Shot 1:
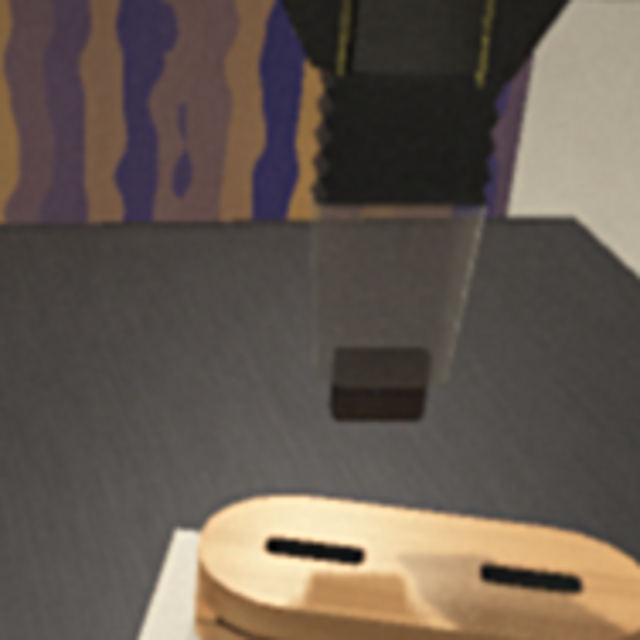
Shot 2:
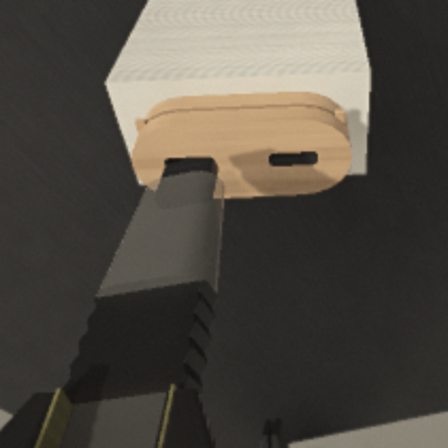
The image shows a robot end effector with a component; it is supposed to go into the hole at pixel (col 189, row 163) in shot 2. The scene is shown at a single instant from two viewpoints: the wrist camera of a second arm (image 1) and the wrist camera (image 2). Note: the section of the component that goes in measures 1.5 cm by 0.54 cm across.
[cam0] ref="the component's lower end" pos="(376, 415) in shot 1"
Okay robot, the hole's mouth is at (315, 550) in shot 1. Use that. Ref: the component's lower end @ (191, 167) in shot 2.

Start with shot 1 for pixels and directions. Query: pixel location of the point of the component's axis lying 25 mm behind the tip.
(391, 263)
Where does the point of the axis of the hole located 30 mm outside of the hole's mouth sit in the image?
(335, 373)
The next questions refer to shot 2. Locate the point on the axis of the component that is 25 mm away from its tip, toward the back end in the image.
(168, 253)
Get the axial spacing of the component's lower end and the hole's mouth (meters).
0.0162 m
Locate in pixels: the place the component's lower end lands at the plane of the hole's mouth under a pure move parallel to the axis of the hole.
(201, 124)
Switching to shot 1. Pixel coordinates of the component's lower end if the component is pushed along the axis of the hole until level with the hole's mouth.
(364, 505)
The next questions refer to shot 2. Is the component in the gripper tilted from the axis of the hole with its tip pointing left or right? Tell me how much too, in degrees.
Right, 2°
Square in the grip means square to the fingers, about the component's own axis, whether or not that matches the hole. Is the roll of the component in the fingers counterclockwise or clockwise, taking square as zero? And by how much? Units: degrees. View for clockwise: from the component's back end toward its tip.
Counterclockwise, 14°
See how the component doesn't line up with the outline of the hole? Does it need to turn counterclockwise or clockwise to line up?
clockwise
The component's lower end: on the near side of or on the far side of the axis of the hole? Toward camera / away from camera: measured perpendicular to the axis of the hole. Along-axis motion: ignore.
Near side
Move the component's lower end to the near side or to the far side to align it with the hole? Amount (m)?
Far side, 0.0183 m
